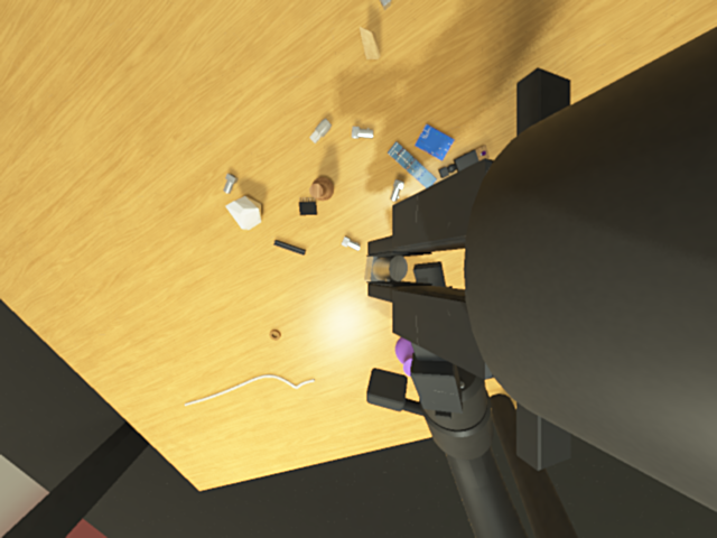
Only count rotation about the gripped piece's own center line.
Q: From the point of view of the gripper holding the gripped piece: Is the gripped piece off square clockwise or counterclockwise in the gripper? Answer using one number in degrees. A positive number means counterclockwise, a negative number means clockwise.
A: -9
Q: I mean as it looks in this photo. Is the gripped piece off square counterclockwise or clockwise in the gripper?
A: Clockwise
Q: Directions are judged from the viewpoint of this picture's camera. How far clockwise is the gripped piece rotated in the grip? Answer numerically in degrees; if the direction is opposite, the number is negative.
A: 9
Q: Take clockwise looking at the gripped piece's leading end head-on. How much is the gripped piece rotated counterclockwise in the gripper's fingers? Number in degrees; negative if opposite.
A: 9
